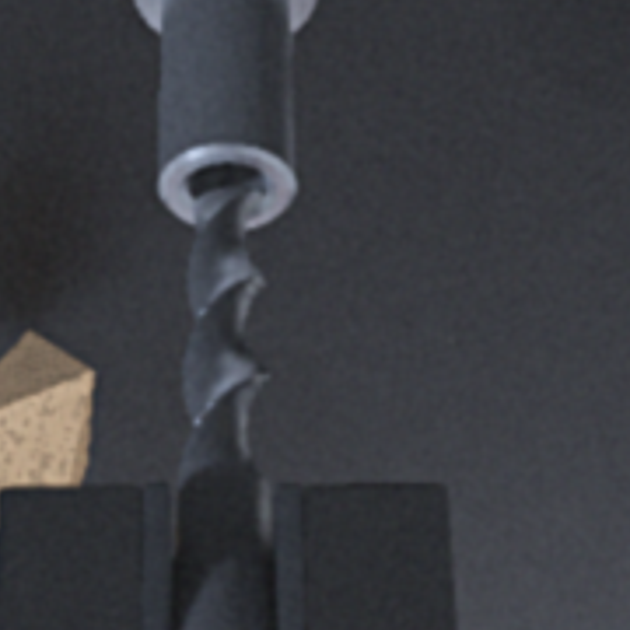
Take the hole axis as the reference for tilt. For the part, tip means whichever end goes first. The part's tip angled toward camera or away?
away
